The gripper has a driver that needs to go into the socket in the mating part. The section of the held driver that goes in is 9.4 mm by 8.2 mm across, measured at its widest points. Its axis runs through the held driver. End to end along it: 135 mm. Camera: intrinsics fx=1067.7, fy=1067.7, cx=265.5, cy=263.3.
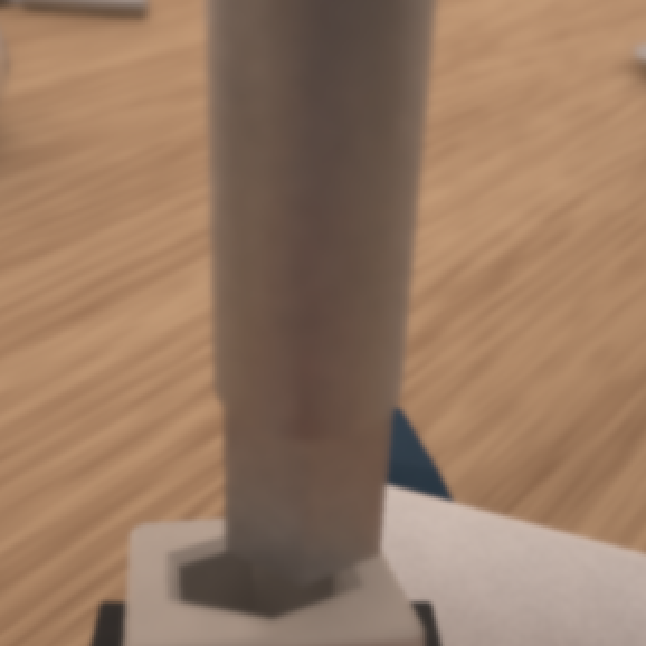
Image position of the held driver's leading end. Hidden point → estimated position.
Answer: (302, 528)
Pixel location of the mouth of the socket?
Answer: (260, 569)
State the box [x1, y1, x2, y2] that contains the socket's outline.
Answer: [177, 534, 347, 610]
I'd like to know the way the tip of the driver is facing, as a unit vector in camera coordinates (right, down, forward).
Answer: [-0.01, 0.87, 0.50]
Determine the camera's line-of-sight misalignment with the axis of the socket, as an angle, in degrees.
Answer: 66 degrees
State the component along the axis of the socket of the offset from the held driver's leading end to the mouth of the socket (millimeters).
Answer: 2 mm
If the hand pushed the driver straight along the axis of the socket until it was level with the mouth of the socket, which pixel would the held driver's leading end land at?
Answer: (303, 565)
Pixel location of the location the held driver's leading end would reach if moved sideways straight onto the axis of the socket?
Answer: (259, 531)
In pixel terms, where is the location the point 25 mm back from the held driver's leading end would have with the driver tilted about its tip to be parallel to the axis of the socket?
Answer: (293, 65)
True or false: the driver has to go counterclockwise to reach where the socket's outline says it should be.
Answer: True.
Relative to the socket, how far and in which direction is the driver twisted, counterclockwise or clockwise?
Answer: It's twisted 8° clockwise.
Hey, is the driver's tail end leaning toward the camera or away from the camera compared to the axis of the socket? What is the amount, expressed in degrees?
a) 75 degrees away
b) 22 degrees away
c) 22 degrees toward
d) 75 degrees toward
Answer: c
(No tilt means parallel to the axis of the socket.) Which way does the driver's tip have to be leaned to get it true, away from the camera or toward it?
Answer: Toward
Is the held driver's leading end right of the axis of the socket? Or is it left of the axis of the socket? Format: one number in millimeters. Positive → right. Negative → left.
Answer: 2
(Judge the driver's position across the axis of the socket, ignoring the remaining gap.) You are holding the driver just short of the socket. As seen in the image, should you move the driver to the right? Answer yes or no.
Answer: No
